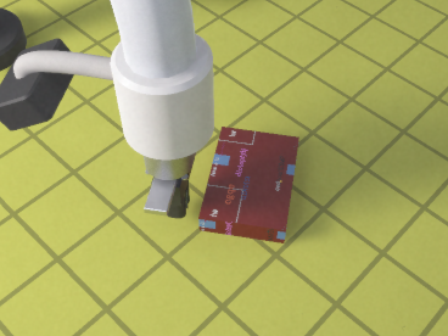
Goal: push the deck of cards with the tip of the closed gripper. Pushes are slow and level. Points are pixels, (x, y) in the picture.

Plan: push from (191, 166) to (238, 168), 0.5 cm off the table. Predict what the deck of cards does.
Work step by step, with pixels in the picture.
In the picture, it goes mostly right.
The center of mass is at (251, 181).
The push's line passes above the center of mass.
Pushing right, above the center of mass, turns it clockwise.
Answer: It slides, and turns clockwise by about 15° (seen from above).
